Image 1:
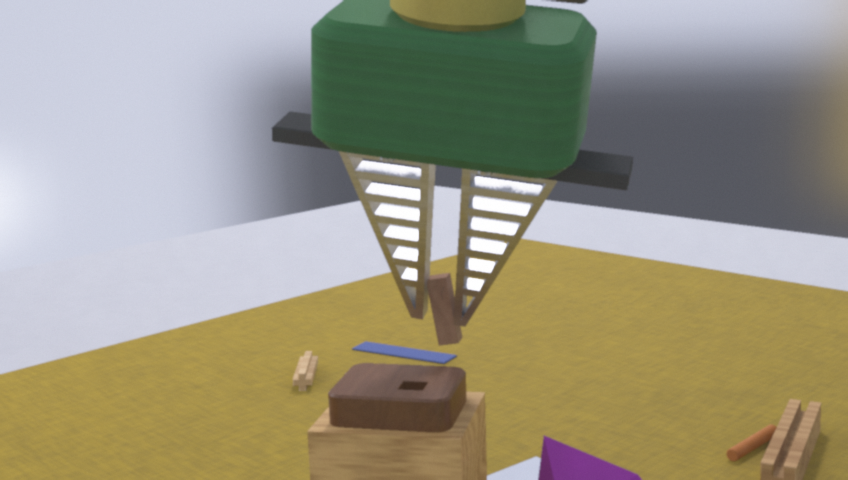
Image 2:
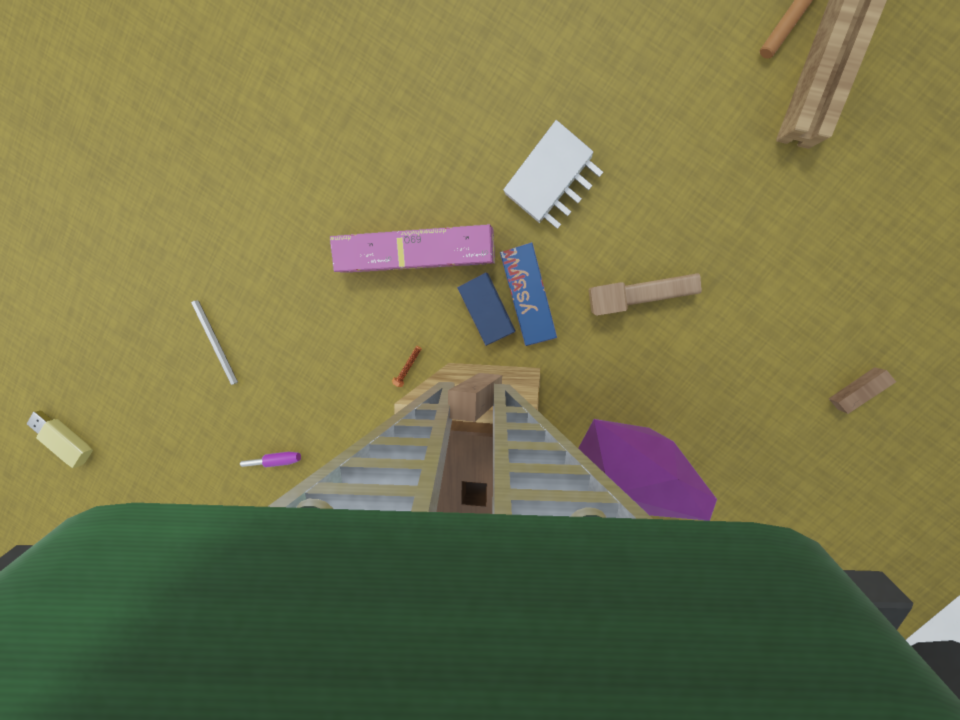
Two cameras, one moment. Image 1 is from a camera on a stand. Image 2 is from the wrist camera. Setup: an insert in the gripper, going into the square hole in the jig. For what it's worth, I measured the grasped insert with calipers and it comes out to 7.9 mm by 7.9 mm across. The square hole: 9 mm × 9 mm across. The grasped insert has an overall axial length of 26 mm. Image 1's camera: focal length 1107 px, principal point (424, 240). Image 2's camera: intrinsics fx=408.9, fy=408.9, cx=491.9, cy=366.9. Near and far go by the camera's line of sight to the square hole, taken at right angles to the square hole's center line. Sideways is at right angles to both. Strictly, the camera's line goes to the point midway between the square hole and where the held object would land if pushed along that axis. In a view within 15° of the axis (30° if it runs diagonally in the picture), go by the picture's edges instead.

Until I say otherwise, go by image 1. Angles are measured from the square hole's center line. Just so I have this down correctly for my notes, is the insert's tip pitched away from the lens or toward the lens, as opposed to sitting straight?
Toward

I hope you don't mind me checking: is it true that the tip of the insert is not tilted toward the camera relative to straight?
No

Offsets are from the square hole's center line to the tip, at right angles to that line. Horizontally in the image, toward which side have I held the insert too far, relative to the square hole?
The right.

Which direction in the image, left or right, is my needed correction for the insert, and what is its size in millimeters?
Left, 14.4 mm

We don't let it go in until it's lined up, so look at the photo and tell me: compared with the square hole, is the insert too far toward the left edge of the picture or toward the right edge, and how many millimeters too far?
Toward the right edge, 14.4 mm

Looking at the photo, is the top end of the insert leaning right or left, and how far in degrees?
Left, 9°

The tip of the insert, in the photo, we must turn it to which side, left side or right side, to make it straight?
left

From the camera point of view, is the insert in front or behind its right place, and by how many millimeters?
Behind, 38.6 mm

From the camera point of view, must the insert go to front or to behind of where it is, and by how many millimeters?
To front, 38.6 mm

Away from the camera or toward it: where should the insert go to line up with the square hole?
Toward it
